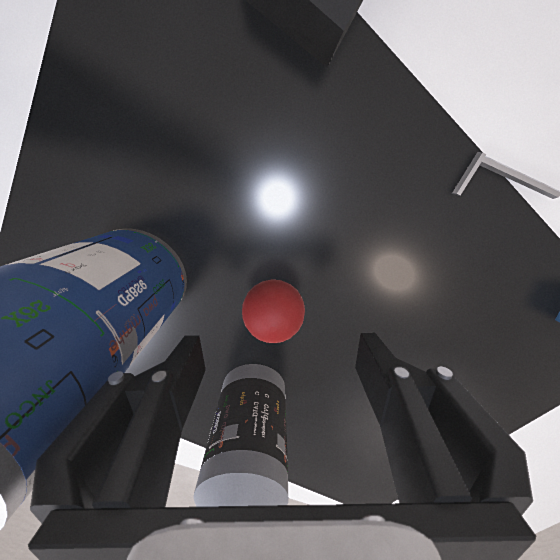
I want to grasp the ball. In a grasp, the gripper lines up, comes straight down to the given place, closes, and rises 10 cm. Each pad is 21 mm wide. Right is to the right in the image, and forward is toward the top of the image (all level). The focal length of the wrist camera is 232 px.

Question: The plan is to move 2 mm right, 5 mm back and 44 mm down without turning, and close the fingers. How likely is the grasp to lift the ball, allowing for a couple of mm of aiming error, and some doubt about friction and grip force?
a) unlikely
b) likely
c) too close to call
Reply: b

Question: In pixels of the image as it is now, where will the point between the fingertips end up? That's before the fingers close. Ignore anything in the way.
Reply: (283, 312)

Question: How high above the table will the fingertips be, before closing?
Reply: 21 mm

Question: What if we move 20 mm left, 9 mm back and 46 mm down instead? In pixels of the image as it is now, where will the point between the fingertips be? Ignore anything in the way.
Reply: (250, 315)

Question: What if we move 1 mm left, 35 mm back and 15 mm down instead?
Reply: (279, 381)

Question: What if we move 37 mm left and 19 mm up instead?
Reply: (189, 385)

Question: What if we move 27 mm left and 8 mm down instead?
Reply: (227, 341)

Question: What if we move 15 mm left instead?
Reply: (249, 352)

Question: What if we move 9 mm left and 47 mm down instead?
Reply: (265, 303)

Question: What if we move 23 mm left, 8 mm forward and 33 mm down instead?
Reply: (241, 303)

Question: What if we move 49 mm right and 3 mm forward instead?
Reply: (384, 346)
